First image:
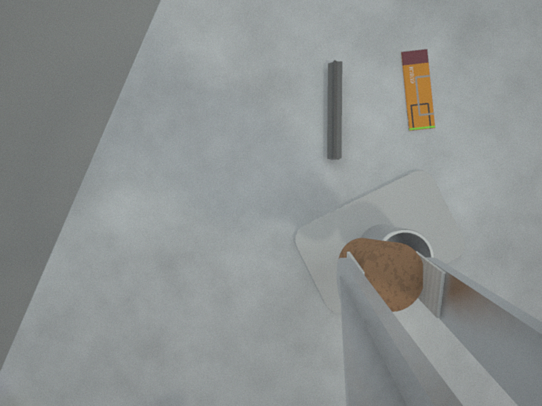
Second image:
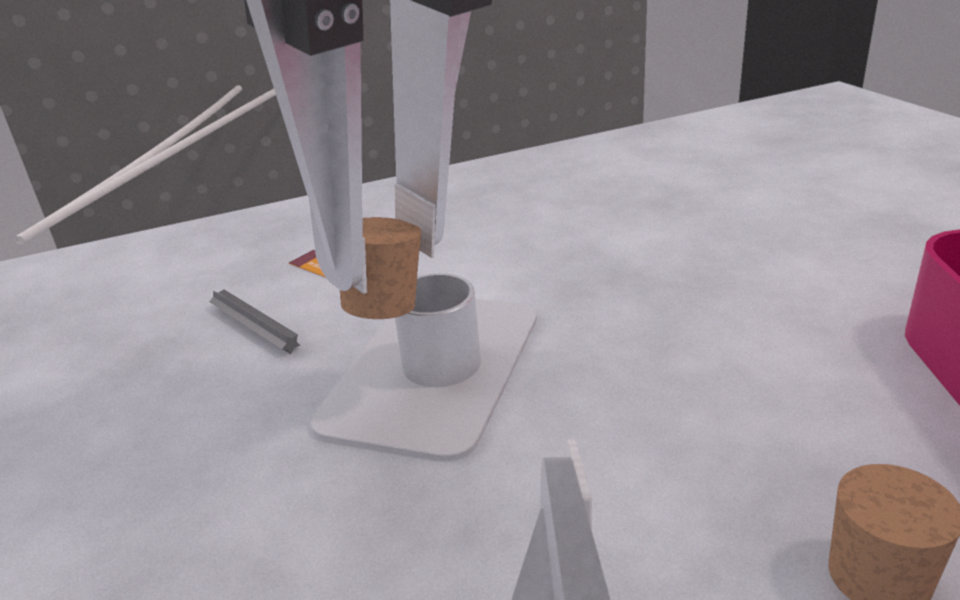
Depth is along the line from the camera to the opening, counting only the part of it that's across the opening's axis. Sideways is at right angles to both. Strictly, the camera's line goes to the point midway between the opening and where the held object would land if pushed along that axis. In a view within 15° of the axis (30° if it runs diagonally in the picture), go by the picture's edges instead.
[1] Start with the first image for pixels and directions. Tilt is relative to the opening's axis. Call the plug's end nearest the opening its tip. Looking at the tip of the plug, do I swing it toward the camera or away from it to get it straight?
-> Away
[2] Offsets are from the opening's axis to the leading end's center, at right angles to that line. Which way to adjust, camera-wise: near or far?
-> Far.
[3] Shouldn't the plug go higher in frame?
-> Yes
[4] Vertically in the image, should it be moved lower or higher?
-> Higher
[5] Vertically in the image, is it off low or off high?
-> Low
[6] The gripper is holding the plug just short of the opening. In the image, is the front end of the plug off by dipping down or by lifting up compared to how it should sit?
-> down
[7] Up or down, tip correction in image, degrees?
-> Up 5°
